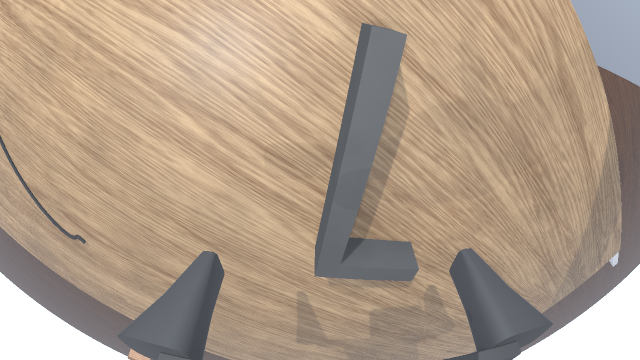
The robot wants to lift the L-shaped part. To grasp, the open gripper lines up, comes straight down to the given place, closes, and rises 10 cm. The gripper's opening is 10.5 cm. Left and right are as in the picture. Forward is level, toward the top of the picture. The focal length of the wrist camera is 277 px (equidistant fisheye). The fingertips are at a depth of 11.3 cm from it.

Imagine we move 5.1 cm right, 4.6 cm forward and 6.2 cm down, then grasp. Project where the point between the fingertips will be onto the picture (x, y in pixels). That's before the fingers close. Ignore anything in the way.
[431, 111]

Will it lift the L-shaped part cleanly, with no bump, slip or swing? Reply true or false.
true

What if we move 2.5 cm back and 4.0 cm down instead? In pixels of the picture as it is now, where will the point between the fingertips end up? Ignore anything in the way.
[335, 237]

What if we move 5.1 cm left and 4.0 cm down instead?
[242, 206]
